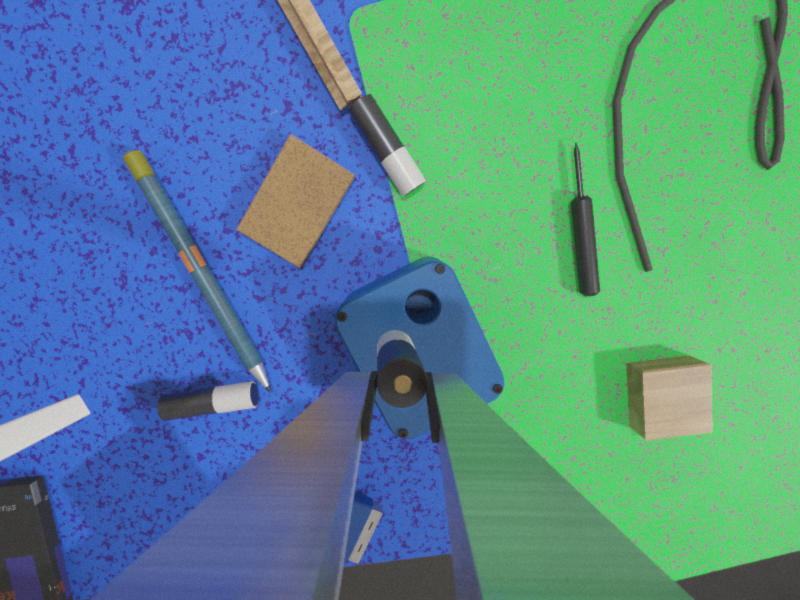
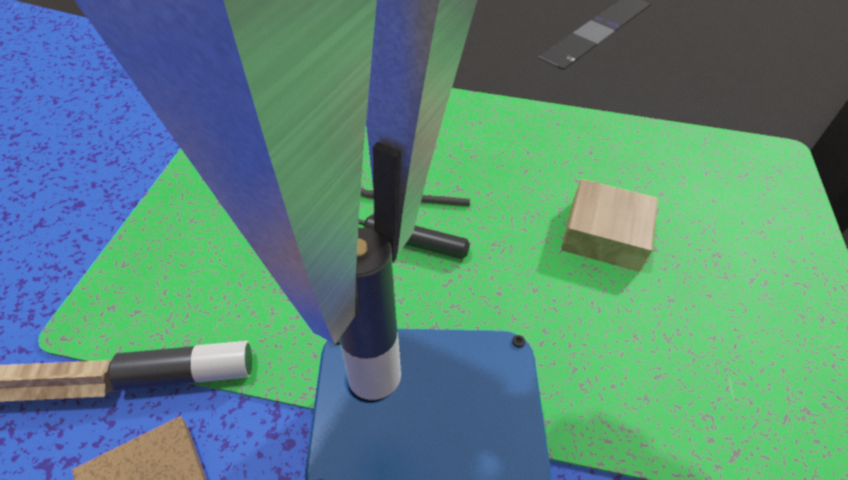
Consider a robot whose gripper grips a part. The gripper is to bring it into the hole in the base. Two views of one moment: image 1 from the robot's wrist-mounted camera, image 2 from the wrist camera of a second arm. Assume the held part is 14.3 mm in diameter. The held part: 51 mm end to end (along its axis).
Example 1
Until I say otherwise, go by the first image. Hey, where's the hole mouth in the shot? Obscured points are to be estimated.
(422, 307)

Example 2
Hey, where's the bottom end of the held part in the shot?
(395, 348)

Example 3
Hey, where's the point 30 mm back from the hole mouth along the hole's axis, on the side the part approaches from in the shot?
(427, 319)

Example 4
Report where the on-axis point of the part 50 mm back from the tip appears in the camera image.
(402, 383)

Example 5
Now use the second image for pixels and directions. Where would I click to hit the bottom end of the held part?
(374, 376)

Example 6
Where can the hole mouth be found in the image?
(370, 379)

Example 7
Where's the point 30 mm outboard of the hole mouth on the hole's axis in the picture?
(366, 332)

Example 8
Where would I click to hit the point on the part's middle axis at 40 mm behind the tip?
(360, 281)

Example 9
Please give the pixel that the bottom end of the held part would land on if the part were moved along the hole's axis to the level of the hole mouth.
(378, 426)

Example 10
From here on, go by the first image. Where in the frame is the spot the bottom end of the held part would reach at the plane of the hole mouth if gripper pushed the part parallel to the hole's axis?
(394, 329)

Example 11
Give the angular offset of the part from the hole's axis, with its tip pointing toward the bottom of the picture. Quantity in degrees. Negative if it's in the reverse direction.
4

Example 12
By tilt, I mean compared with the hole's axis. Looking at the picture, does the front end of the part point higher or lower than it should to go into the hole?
lower

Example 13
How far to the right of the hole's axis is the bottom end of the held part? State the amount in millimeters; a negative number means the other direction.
-13

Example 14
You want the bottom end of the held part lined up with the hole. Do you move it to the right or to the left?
Right

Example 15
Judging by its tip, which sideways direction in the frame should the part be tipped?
Right

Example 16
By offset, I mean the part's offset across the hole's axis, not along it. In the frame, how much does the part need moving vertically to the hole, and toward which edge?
10 mm, toward the top edge

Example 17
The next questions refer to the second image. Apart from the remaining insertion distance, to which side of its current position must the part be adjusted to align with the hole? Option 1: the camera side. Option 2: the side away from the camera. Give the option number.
2
